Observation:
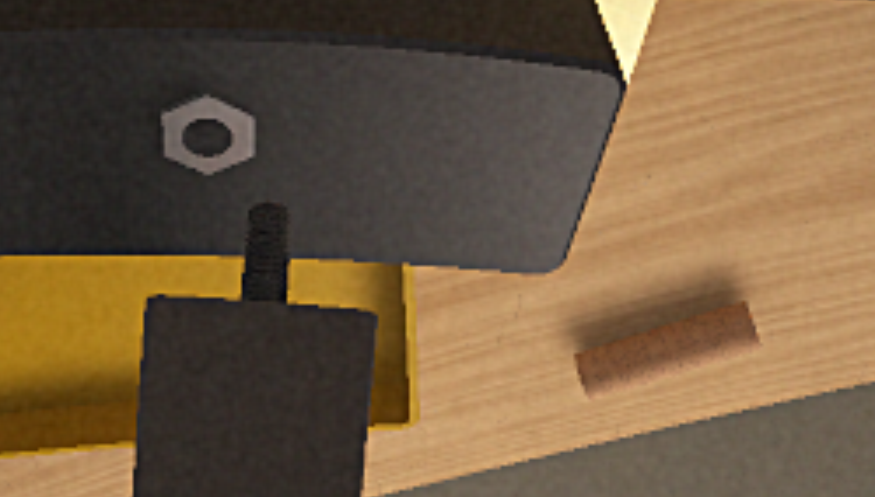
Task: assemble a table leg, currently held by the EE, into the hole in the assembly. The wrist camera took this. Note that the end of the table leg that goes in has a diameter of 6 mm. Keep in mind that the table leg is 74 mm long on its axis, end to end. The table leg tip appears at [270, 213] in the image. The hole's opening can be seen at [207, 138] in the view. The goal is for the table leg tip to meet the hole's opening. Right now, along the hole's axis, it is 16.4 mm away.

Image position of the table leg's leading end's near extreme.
[271, 201]
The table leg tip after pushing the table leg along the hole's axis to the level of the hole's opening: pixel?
[271, 135]
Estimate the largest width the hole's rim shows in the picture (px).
52
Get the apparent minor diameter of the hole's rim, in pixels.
38
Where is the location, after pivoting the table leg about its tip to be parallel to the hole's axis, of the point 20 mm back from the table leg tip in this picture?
[269, 328]
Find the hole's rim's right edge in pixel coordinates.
[233, 138]
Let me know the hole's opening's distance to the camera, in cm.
15.4 cm
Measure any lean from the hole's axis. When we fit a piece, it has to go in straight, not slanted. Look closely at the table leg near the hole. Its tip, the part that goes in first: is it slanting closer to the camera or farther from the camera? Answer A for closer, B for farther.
A
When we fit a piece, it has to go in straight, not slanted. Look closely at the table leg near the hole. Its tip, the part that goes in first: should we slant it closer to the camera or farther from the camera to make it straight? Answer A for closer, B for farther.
B
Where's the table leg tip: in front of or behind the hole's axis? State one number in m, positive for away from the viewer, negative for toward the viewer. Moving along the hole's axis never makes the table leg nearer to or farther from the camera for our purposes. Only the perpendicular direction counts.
-0.0009
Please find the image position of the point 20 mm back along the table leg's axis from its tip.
[259, 347]
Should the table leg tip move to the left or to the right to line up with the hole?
left
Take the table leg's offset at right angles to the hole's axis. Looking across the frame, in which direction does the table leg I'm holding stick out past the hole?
To the right.
